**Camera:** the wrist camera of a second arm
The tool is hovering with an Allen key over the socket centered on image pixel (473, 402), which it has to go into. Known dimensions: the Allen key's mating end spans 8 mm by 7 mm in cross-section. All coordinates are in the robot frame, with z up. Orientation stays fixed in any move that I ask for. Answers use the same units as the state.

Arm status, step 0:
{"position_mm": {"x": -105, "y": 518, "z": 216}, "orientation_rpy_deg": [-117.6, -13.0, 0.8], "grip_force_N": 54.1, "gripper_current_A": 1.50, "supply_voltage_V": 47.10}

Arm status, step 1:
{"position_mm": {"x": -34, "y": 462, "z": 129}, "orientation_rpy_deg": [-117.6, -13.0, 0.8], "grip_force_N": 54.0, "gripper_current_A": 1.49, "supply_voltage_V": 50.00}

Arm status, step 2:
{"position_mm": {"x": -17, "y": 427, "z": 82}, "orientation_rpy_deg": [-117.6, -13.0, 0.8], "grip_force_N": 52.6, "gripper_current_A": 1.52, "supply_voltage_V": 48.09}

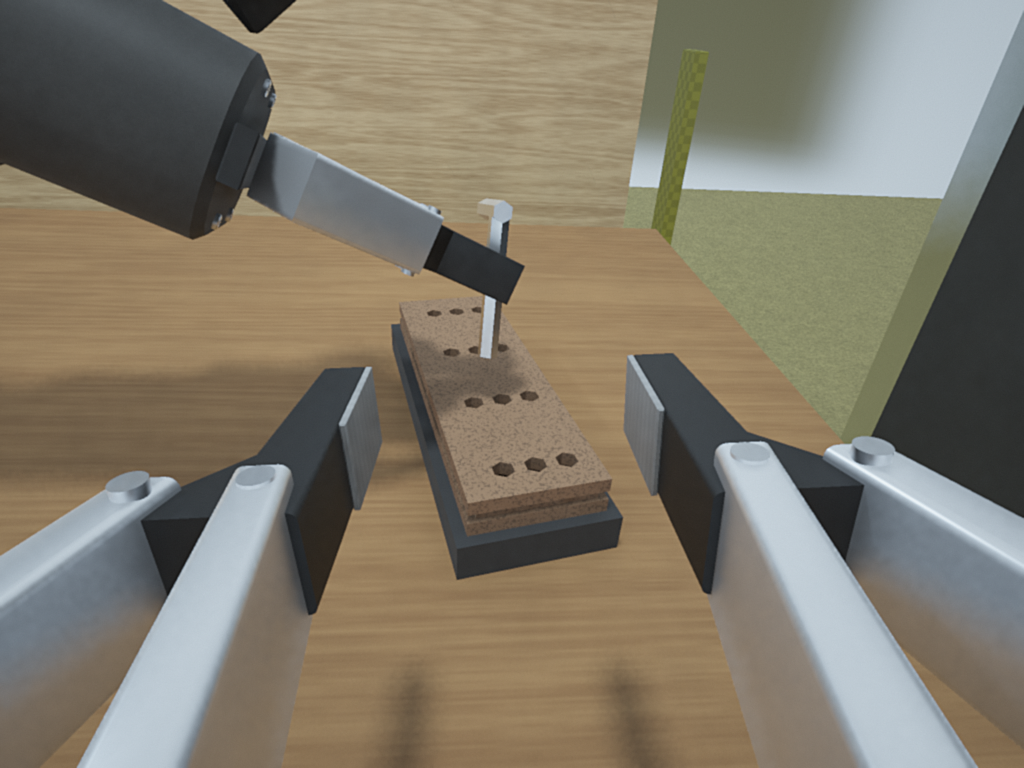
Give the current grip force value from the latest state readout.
52.6 N

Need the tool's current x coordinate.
-17 mm

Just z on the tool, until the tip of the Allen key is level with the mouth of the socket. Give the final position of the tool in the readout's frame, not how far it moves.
{"x": -17, "y": 427, "z": 61}

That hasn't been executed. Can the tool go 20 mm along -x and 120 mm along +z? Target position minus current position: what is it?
{"x": -20, "y": 0, "z": 120}
